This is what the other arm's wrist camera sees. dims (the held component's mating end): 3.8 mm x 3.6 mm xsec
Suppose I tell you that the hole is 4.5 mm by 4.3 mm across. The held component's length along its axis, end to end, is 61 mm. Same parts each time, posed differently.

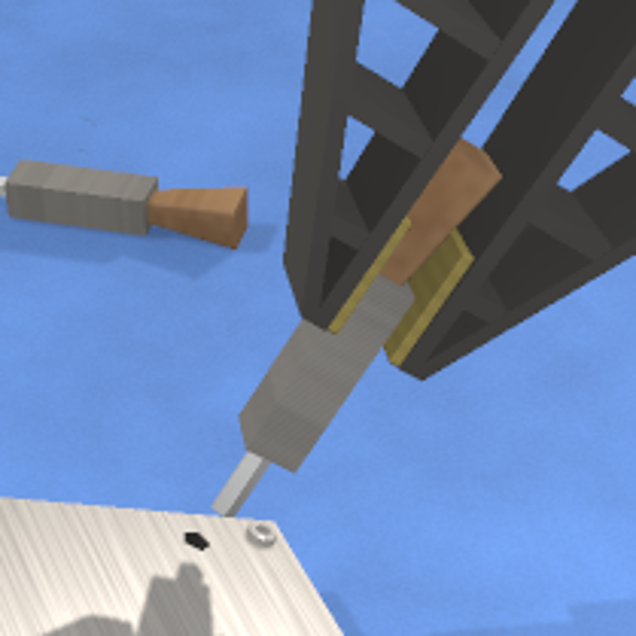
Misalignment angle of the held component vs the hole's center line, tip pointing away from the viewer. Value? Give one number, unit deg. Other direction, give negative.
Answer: -6

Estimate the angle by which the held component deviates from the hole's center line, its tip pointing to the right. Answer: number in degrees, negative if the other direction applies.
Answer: -9

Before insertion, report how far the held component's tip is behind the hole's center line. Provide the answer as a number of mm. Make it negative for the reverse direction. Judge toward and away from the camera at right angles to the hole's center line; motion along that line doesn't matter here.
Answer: -1.8

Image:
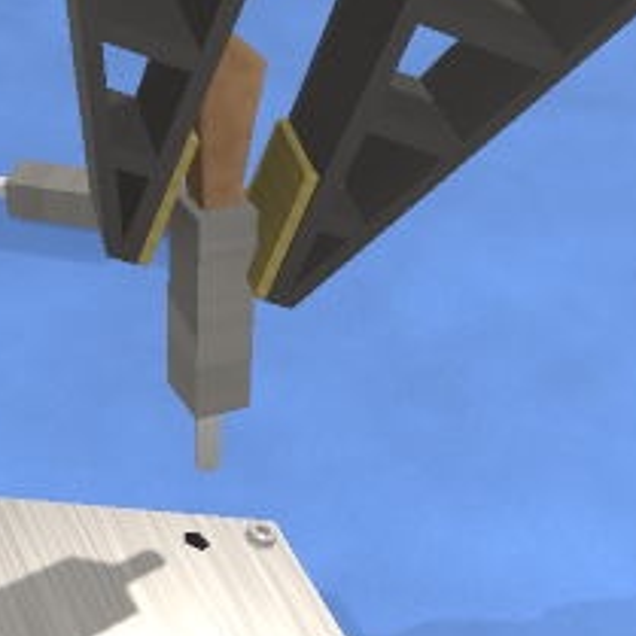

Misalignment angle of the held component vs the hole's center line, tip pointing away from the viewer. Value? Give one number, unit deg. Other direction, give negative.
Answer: 10

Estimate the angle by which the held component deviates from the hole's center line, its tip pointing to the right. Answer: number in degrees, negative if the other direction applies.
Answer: 18

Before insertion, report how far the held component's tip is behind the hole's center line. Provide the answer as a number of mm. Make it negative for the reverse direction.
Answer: 0.8

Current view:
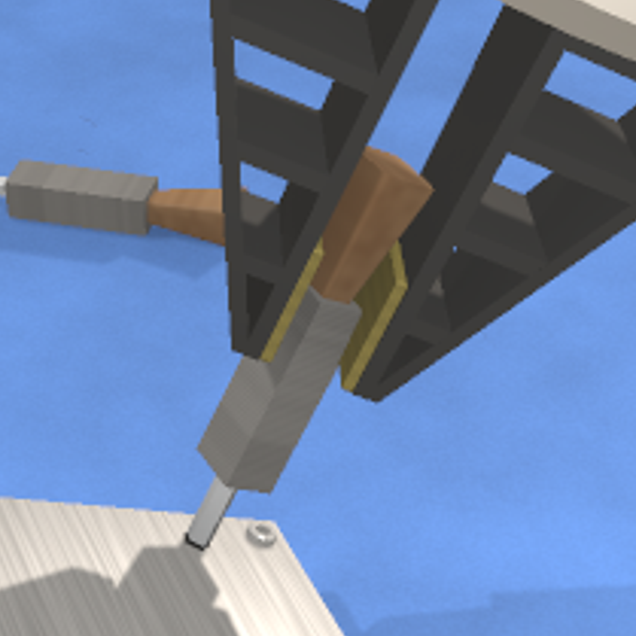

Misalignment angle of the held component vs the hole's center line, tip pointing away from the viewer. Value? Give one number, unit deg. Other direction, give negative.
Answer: -6

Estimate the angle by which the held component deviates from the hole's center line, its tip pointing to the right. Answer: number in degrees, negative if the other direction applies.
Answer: -3

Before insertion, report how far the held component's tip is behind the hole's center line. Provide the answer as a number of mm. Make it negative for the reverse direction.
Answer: 0.2

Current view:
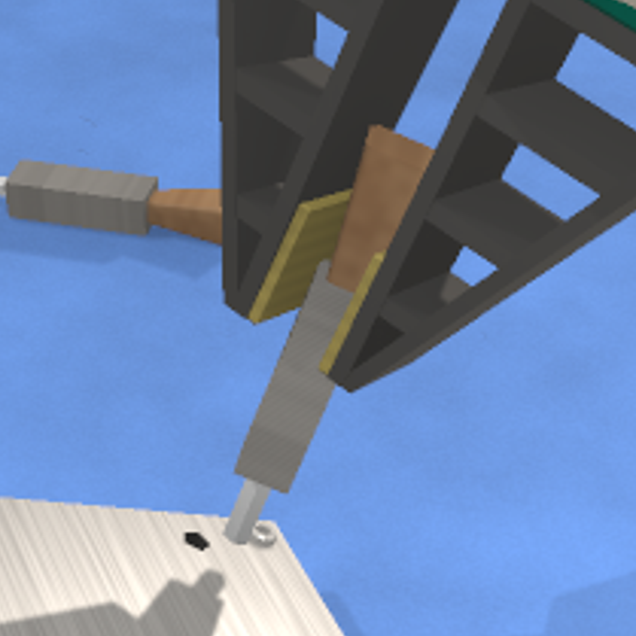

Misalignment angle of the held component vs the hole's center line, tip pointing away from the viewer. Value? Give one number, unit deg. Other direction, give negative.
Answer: -1

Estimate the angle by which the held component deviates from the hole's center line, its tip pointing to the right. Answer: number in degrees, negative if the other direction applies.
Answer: 1

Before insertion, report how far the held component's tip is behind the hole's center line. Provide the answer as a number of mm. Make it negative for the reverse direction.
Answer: -2.9

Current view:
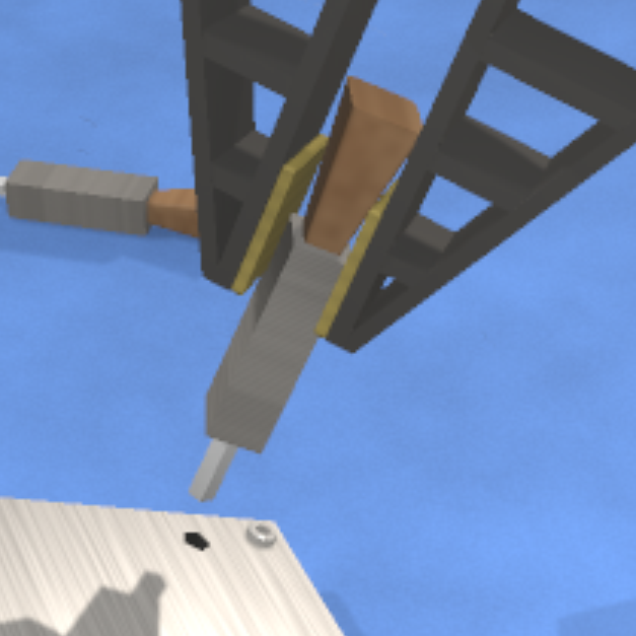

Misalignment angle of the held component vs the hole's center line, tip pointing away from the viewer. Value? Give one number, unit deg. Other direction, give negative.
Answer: 2

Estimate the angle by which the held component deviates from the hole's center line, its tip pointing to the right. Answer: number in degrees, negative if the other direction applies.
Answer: -1

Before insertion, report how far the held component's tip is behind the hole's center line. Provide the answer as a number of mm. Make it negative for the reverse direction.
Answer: -5.4

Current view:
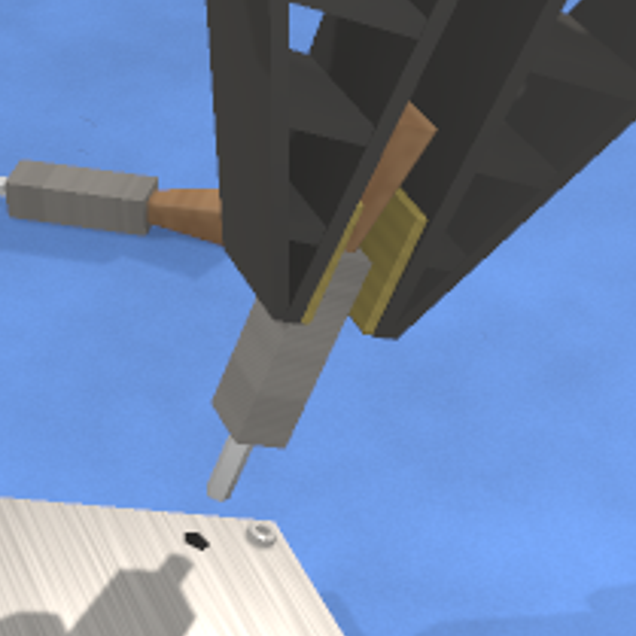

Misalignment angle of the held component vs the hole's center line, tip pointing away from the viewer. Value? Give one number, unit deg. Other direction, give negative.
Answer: 0

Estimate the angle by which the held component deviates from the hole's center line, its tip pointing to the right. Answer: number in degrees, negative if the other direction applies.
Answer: 0

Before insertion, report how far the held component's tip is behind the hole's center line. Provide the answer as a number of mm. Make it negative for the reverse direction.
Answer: 0.0

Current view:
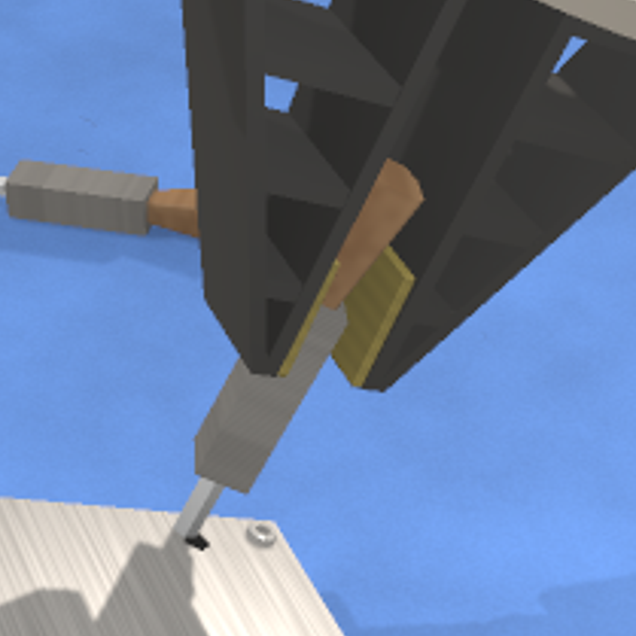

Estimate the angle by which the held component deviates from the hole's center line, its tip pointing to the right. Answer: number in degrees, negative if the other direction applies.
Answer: -5

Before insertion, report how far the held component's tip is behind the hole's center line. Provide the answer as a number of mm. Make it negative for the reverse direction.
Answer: 0.0

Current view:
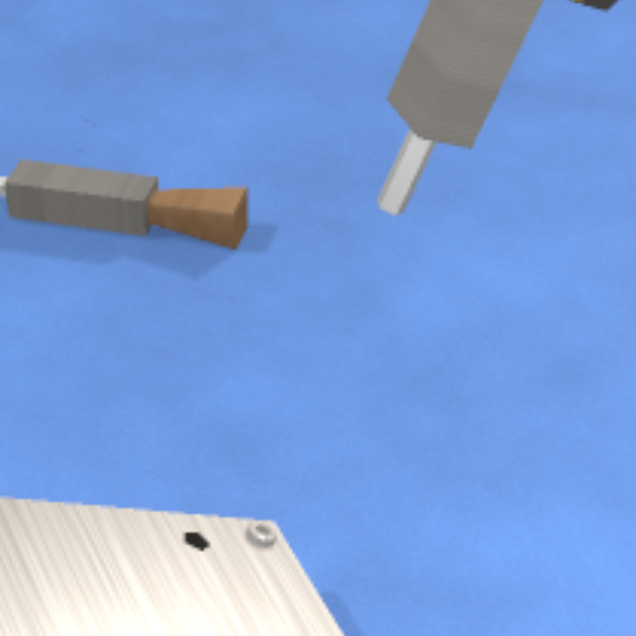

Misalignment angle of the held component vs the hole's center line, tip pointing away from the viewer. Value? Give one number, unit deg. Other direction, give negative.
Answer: 3

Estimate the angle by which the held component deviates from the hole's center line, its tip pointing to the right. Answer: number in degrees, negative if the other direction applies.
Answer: 0
